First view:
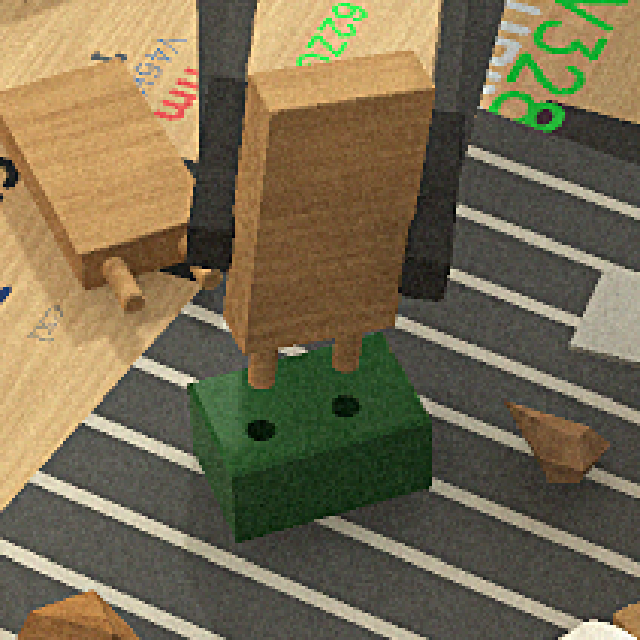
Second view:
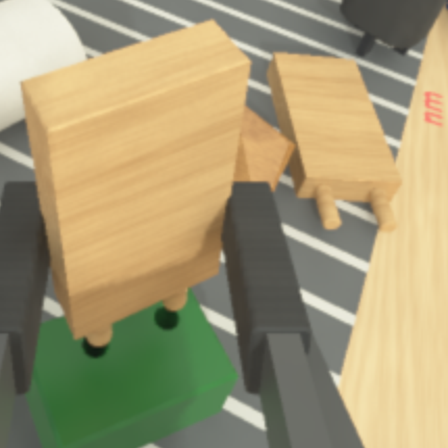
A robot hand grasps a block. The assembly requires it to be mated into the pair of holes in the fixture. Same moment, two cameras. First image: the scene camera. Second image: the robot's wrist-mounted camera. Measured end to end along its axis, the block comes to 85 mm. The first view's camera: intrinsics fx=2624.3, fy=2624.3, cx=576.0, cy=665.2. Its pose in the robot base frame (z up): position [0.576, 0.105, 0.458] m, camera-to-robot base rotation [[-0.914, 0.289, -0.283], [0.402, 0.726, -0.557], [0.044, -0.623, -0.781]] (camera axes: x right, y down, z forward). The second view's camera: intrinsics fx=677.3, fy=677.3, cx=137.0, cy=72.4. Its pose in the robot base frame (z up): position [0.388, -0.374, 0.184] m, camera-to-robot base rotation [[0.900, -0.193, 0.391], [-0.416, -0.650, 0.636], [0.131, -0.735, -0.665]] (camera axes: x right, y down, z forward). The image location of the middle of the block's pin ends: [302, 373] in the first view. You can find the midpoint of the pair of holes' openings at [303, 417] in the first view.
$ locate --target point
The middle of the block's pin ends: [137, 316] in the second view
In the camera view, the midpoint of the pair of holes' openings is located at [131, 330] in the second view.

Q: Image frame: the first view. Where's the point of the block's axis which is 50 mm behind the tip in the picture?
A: [325, 209]
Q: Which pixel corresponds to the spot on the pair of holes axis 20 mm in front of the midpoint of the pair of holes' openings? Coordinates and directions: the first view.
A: [300, 356]
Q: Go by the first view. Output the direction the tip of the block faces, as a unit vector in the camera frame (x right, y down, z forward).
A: [-0.18, 0.63, 0.76]
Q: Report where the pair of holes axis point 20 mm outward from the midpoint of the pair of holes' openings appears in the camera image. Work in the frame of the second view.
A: [141, 291]
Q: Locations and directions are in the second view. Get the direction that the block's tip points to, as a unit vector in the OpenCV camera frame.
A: [0.00, 0.73, 0.68]
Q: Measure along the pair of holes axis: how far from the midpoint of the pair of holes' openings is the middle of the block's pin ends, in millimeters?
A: 12.0 mm
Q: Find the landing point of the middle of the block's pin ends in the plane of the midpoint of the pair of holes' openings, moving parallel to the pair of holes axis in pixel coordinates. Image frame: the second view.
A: [131, 339]
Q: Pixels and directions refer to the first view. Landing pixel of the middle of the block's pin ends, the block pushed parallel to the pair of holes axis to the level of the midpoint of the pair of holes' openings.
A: [304, 410]
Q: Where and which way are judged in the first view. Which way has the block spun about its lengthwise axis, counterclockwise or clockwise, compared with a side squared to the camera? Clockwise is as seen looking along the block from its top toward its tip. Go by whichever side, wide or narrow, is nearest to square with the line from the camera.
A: counterclockwise
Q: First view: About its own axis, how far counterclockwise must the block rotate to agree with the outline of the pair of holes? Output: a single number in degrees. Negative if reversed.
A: -1
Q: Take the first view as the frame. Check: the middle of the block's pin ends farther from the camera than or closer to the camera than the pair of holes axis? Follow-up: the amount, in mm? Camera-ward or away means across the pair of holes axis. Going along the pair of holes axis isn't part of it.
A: farther, 2.4 mm
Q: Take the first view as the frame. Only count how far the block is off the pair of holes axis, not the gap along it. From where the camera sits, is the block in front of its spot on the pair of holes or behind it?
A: behind
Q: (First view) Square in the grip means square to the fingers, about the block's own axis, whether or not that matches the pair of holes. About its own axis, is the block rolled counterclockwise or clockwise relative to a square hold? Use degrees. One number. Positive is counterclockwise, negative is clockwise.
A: 26
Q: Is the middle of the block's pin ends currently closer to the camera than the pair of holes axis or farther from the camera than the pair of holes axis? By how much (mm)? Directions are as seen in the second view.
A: closer, 2.4 mm
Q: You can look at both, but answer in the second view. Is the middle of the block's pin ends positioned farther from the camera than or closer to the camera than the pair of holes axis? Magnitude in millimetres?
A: closer, 2.4 mm
